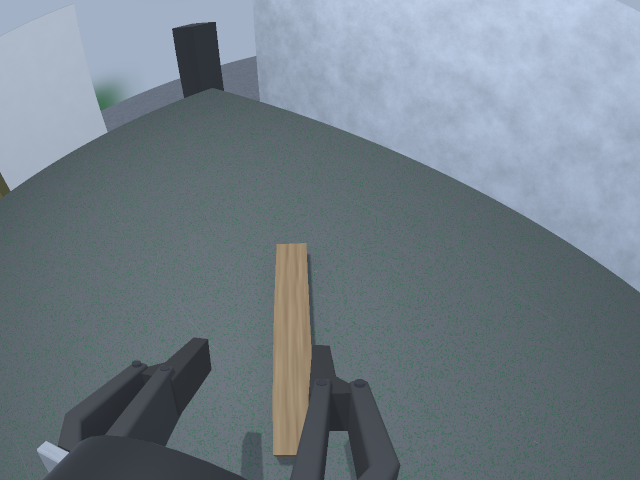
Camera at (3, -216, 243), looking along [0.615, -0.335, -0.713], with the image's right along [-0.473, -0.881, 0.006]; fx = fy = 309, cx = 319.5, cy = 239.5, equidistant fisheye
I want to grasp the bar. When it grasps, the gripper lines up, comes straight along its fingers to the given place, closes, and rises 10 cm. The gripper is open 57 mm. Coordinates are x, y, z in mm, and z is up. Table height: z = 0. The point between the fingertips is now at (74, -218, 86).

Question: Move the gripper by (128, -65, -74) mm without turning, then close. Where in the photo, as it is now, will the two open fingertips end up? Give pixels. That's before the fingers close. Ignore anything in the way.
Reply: (255, 253) and (311, 254)

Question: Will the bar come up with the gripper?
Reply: Yes

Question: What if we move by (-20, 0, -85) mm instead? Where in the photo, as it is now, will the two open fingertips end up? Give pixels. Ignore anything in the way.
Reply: (251, 418) and (326, 422)

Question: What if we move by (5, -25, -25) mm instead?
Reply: (254, 349) and (344, 352)

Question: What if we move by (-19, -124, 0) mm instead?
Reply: (410, 294) and (488, 291)

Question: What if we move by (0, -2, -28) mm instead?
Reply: (225, 370) and (316, 376)
